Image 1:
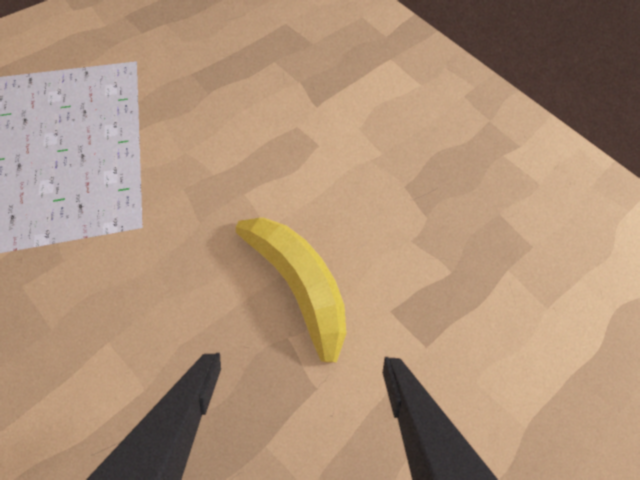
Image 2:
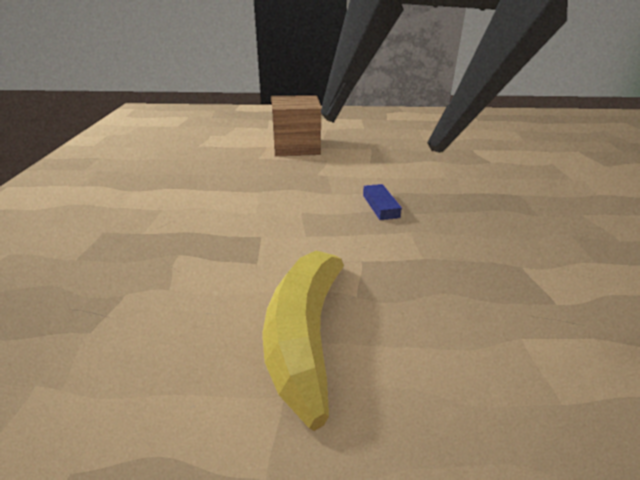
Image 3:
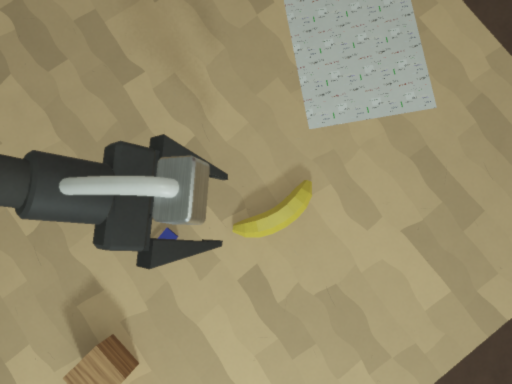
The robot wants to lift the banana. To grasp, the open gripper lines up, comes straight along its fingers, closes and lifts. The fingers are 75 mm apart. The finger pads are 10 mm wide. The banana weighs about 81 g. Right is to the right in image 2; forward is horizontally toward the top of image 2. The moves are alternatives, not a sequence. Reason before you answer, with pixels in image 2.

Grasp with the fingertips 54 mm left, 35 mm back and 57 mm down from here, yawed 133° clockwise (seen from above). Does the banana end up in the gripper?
Open fingertips: (229, 239) and (348, 235)
Their height above the table: 56 mm
Way in: clear.
Between the pads: nothing. They close 32 mm to the side of it.
Answer: No.

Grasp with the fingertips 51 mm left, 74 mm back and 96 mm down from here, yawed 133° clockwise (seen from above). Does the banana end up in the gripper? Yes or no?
Open fingertips: (229, 331) and (353, 324)
Their height above the table: 17 mm
Way in: clear.
The fingers overlap it by 23 mm from their tips.
Width at the pads: 34 mm
Once gripped, the pads press on it about 5° from head-on.
Weight: about 81 g
Center of mass: (302, 313)
The pads can hold that.
Answer: Yes
